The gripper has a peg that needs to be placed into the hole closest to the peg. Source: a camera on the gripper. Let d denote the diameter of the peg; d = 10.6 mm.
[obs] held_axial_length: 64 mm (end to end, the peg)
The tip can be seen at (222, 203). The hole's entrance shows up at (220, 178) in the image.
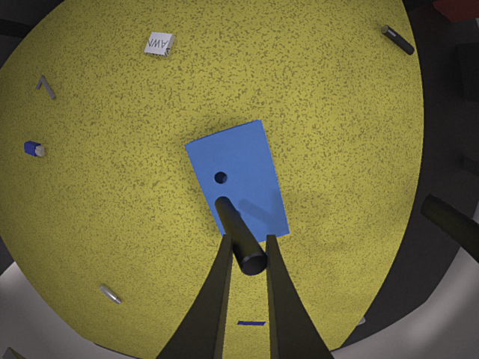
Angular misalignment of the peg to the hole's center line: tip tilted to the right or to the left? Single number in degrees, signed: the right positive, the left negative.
-12
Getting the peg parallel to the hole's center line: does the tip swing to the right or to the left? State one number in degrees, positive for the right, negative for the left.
12
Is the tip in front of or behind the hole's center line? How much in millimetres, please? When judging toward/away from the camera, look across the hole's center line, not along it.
behind, 3 mm
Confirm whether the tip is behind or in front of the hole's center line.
behind
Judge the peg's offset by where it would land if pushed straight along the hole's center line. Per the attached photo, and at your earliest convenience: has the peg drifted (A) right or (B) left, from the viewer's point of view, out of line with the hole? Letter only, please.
A
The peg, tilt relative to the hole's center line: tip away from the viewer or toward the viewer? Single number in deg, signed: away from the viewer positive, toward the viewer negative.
8
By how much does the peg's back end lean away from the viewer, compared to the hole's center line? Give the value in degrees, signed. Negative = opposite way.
-8
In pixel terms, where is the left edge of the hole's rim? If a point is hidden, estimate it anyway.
(214, 177)
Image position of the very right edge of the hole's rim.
(227, 179)
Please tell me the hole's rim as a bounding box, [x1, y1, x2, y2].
[214, 172, 227, 184]
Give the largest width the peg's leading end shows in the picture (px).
14 px
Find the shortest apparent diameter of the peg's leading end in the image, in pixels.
13 px
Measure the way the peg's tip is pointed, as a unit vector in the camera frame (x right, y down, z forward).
[-0.26, -0.22, 0.94]
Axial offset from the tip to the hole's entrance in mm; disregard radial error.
Can't tell exactly from this far: probably 31 to 47 mm. A closer look would settle it.
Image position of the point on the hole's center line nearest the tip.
(216, 198)
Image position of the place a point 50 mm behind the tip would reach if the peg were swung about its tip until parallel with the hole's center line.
(216, 257)
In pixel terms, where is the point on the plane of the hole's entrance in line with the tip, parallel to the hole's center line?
(224, 182)
